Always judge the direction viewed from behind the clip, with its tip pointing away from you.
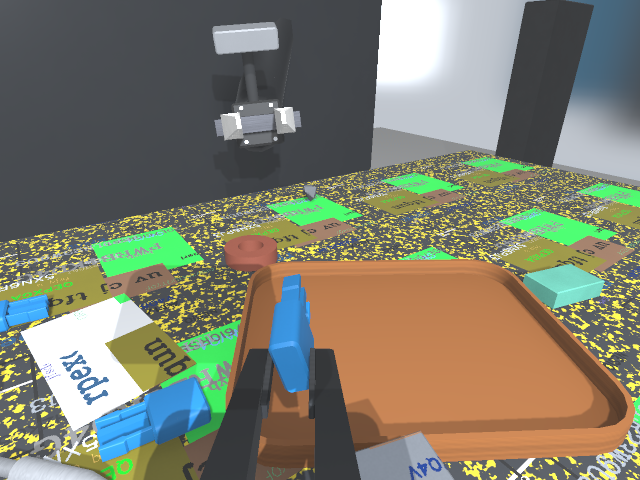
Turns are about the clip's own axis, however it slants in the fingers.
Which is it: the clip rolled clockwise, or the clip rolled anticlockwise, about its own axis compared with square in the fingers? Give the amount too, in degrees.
anticlockwise, 15°
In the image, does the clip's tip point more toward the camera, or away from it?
away
